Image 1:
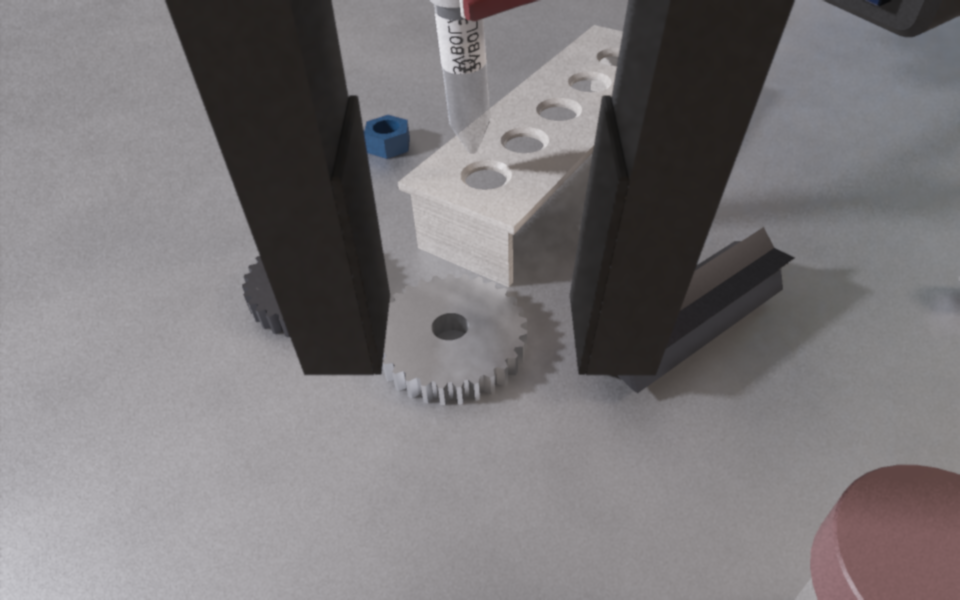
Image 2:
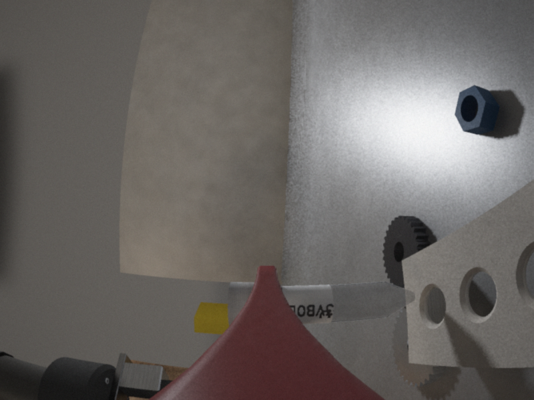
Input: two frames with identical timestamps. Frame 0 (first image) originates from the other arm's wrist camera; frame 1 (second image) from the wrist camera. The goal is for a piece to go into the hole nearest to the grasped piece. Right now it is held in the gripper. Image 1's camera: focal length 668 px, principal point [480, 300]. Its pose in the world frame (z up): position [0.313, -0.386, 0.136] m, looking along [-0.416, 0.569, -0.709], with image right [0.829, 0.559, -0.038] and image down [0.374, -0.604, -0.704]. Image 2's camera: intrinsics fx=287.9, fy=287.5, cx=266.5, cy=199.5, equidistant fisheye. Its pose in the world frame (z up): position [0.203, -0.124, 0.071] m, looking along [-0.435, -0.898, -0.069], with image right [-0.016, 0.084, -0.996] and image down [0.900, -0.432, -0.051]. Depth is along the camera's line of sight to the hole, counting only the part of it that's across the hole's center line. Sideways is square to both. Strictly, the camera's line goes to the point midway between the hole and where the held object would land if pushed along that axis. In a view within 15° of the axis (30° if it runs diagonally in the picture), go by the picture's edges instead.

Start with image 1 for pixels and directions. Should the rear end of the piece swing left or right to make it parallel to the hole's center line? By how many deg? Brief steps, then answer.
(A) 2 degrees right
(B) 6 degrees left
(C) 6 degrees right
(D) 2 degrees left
Leading end at [472, 150]
50 mm back along its center line: [459, 12]
If it were straight, that would be at [465, 6]
The difference has a component of 6.1 px left
At about 3.37 px/mm, that's 6.1 / 3.37 = 1.8 mm
Its rear end leans asin(1.8 / 50) = 2° that way, so its leading end points right
So: A

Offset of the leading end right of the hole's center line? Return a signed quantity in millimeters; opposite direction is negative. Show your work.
Leading end at [472, 150], hole at [485, 174]
Gap along the axis ≈ 8.5 mm
Pushed straight in, it lands at [473, 171]
Its miss has a component of 11.8 px left
Scale that way ≈ 2.78 px/mm
Offset = 11.8 / 2.78 = 4.2 mm
So: -4.2

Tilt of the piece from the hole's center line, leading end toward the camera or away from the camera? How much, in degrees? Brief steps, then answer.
If it were straight, the piece would be seen about 57° from end-on
It's seen about 53° from end-on
Its rear end leans 57 - 53 = 4° toward the camera, so its leading end points away from the camera
So: away, 4 degrees

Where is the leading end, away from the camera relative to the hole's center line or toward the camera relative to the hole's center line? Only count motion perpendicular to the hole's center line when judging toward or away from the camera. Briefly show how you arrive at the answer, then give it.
Image 1: leading end at [472, 150], hole at [485, 174]
Image 2: leading end at [413, 296], hole at [431, 306]
Let g be the gap along the axis, d the offset away from image 1's camera, and s the offset to the right in image 1
s ≈ -4.2 mm
In image 1 it looks 8.3 mm out along the axis: 0.82 g + 0.57 d + 0.01 s = 8.3
In image 2 it looks 7.2 mm out along the axis: 0.8 g - 0.47 d - 0.37 s = 7.2
Solving: g = 8.5 mm, d = 2.4 mm
So: away

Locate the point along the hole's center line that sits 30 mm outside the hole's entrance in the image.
[482, 97]

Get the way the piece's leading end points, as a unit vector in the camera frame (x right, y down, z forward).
[0.07, 0.64, 0.76]

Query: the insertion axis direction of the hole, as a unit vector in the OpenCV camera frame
[0.04, 0.70, 0.71]

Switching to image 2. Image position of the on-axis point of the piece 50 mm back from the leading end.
[285, 305]

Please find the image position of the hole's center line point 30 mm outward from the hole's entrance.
[365, 313]

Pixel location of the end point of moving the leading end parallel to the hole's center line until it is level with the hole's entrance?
[430, 294]

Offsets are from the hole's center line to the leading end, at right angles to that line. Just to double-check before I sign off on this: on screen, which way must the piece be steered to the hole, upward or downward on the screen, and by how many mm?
Downward, 4.8 mm

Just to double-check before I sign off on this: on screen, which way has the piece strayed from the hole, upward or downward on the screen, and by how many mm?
Upward, 4.8 mm
